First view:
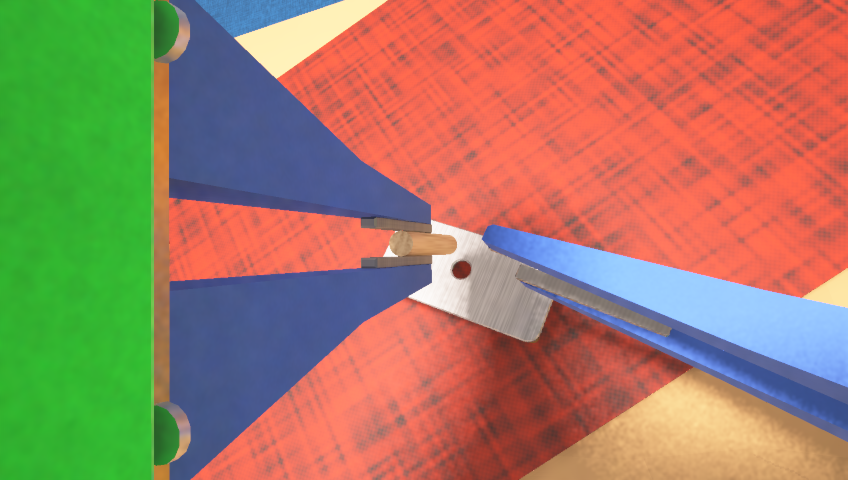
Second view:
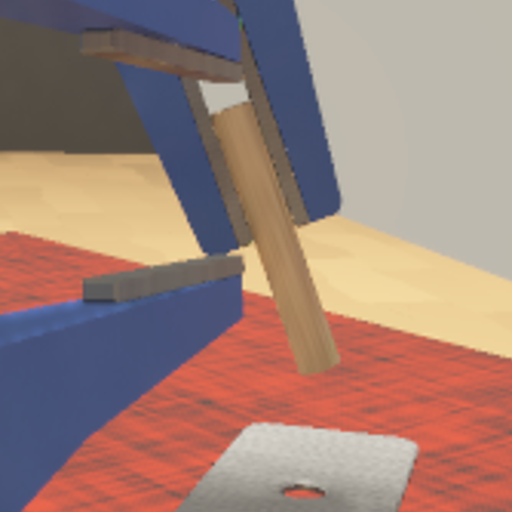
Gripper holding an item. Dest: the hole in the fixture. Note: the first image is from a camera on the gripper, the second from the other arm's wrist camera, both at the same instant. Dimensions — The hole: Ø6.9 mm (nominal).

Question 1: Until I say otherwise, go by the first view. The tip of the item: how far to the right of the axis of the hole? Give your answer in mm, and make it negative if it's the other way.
0.2

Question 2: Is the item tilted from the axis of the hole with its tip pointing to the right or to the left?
Right

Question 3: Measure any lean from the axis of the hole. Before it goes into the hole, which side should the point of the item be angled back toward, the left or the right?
It should be angled back toward the left.

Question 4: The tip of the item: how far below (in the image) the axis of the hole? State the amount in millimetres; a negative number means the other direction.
-1.9

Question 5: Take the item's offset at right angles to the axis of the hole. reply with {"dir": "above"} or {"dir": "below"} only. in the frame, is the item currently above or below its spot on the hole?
{"dir": "above"}

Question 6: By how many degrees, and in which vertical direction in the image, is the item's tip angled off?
20.8° up

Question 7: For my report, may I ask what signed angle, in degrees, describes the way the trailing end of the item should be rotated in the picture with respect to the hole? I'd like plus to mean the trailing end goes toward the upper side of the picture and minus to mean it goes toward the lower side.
+20.8°
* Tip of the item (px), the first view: (447, 244)
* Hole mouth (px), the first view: (461, 269)
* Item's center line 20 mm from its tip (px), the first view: (427, 244)
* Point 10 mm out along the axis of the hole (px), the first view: (454, 259)
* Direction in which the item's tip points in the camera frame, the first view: [0.33, 0.02, 0.94]
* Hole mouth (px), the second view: (303, 489)
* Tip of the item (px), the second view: (320, 366)
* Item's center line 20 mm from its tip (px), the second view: (276, 241)
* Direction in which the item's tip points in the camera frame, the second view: [0.33, 0.94, 0.09]
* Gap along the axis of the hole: 19.0 mm
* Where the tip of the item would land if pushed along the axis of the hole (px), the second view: (315, 489)
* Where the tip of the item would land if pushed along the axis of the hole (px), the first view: (461, 264)
